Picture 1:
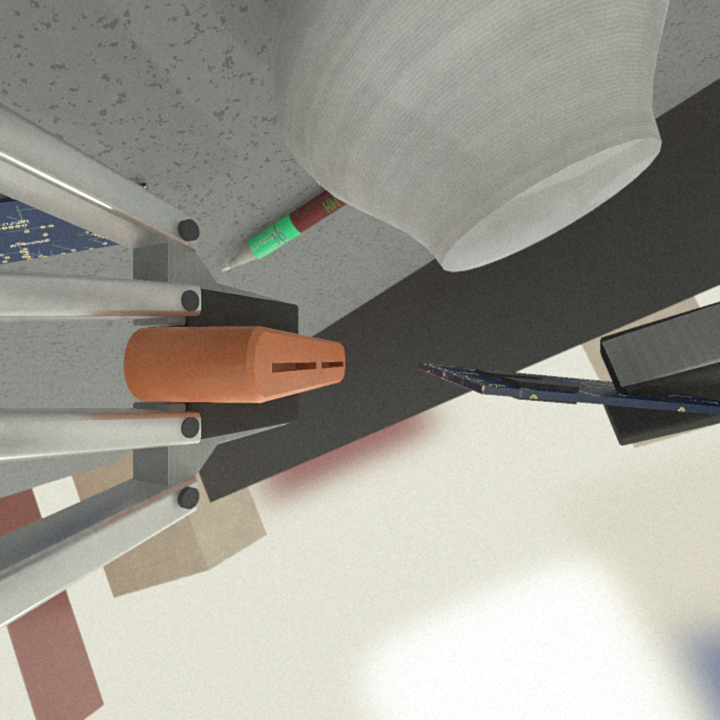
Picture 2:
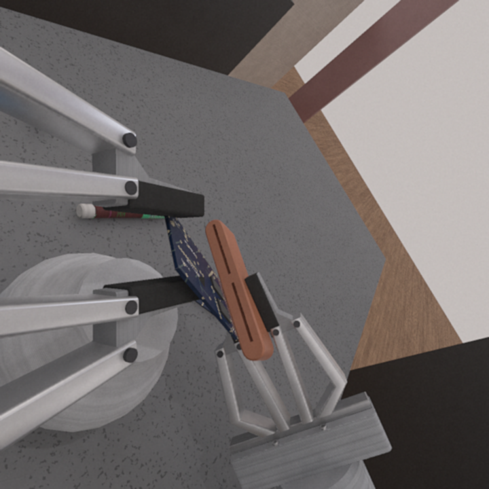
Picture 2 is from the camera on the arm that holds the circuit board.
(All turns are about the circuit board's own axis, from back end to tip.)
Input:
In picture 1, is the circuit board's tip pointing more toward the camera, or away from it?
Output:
toward
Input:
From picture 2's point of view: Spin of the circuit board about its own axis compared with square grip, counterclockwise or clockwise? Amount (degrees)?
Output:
counterclockwise, 32°
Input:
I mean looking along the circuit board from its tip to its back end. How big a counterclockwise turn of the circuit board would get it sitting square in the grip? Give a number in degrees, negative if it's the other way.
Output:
32
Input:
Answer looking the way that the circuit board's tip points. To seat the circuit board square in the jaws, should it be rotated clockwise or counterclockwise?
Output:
clockwise
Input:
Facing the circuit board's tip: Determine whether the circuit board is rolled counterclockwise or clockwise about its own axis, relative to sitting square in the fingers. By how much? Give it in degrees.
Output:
clockwise, 32°
